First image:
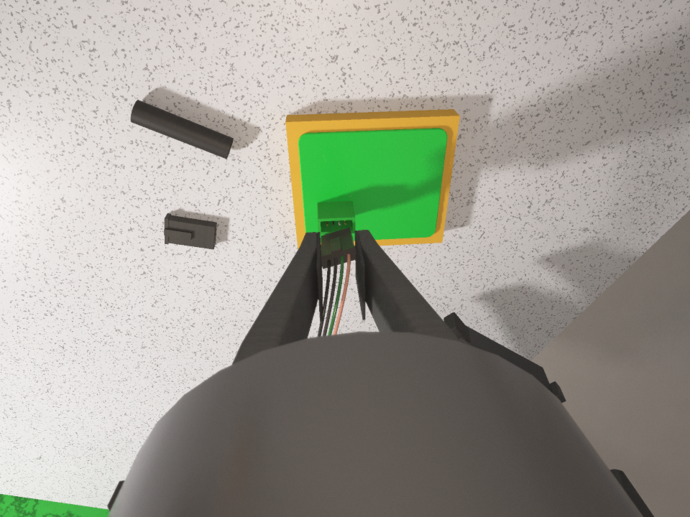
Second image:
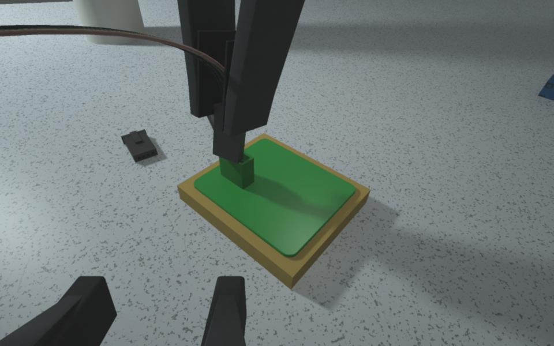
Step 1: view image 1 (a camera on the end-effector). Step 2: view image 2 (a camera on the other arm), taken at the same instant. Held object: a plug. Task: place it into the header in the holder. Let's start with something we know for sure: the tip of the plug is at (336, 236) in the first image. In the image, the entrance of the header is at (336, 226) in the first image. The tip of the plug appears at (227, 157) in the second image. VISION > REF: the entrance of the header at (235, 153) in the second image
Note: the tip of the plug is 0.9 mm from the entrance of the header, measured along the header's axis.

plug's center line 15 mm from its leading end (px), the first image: (337, 248)
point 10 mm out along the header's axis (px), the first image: (337, 236)
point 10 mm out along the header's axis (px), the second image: (234, 138)
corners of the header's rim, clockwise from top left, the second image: (221, 150), (229, 145), (250, 157), (241, 163)
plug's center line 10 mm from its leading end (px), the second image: (229, 140)
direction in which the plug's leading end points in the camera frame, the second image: [-0.15, 0.83, 0.54]
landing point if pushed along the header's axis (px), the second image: (227, 158)
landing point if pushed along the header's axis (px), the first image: (336, 235)
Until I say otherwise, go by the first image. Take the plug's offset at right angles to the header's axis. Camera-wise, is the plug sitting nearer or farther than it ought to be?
farther
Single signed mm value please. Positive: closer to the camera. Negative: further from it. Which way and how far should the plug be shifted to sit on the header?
5.4
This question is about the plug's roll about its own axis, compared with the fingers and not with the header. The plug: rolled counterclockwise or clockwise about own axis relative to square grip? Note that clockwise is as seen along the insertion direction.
counterclockwise
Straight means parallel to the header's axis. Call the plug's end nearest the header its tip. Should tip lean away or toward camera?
toward
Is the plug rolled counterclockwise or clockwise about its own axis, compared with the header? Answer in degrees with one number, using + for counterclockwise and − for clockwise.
+14.7
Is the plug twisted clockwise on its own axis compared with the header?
no
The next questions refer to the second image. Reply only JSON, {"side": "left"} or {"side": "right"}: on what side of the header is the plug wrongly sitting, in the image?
{"side": "left"}
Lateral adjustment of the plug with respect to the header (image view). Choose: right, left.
Right
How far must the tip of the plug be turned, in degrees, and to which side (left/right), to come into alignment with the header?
8.0 degrees, right
